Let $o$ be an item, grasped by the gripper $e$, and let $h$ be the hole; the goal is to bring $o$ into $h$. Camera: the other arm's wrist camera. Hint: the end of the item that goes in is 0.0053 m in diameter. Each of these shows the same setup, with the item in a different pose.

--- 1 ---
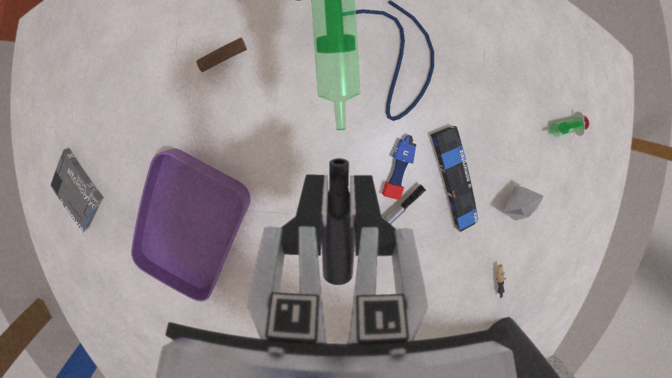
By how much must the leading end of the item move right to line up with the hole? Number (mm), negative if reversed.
-1
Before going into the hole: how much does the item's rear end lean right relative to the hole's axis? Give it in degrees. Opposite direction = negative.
-4
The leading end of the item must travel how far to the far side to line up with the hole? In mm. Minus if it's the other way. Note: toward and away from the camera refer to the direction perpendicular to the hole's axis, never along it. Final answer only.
-1
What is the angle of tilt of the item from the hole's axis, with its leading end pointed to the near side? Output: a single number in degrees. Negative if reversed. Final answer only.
7
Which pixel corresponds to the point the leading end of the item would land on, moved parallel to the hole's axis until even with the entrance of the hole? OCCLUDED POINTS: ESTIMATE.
(340, 160)

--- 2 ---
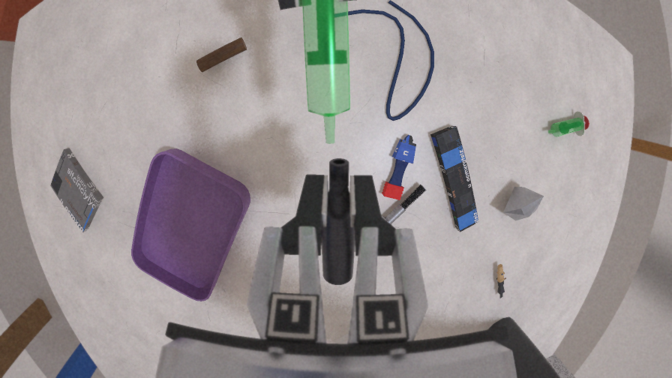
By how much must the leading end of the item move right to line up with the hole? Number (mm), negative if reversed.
4
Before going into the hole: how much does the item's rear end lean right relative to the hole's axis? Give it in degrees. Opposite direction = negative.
-2
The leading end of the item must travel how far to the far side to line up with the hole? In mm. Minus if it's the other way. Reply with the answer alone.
-2
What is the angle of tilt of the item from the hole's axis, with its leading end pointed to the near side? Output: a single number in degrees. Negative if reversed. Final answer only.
2
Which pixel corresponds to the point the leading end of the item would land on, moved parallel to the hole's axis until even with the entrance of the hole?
(330, 160)

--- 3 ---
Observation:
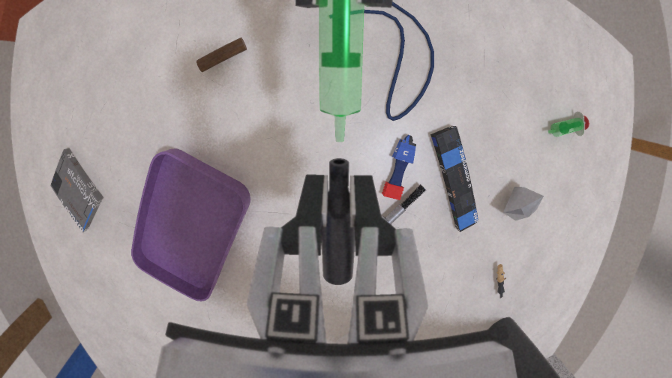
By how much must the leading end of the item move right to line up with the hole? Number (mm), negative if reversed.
0
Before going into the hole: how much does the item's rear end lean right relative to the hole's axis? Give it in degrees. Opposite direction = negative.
0
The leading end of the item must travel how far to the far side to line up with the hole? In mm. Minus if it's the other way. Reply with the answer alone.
-7
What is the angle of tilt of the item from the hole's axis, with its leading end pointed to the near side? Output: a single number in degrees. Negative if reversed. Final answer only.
-3
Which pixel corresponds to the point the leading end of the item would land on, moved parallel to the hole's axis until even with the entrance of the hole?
(339, 156)

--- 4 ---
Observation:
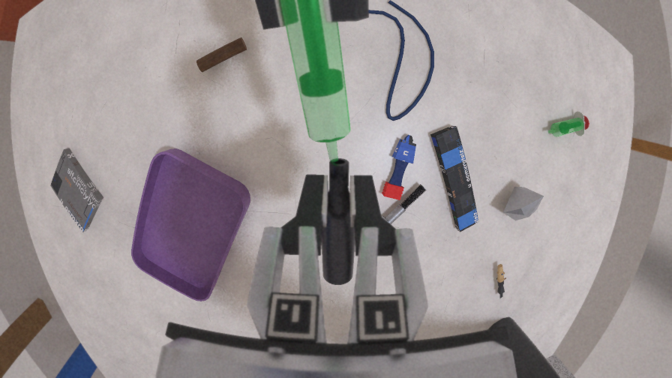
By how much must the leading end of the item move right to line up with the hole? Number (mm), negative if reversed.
3
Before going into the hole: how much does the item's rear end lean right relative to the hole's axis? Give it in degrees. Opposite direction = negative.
-7
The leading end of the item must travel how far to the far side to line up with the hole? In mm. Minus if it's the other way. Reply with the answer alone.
-2
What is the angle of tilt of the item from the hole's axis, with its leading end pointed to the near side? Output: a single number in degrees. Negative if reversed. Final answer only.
-14
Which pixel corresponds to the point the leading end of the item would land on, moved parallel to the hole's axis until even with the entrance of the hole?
(333, 160)

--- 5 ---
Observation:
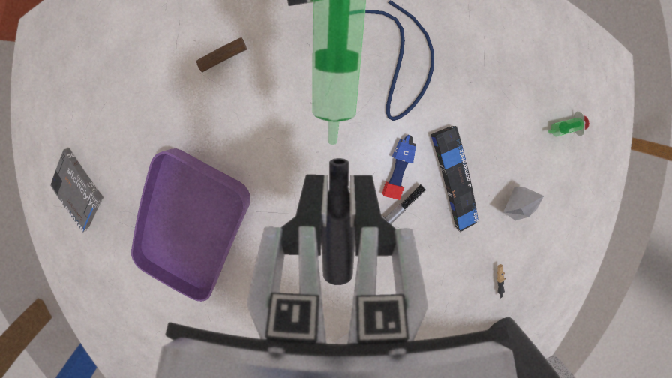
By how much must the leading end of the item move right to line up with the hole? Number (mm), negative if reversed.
3
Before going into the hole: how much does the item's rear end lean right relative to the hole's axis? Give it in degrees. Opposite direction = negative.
2
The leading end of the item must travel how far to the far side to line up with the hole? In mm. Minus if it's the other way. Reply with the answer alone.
-1
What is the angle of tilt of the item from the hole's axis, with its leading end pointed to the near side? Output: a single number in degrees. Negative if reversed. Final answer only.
-13
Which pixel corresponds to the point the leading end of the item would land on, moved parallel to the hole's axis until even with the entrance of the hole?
(332, 160)

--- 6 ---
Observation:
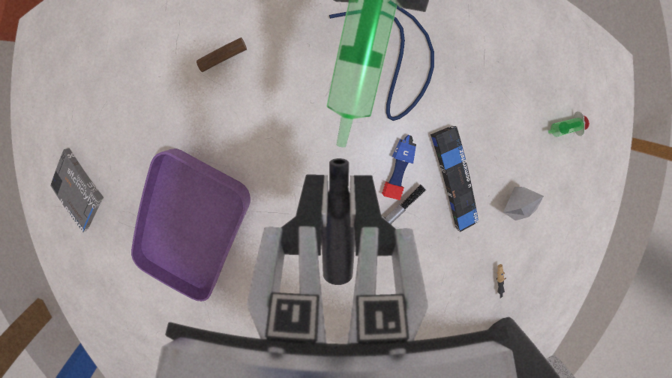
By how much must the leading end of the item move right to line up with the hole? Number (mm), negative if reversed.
-1
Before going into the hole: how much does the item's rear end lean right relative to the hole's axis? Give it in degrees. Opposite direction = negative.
11
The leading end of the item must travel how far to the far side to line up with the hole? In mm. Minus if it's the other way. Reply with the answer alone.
7
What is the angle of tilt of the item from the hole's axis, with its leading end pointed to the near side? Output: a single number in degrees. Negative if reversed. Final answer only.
4
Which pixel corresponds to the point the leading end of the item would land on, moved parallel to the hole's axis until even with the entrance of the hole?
(340, 167)
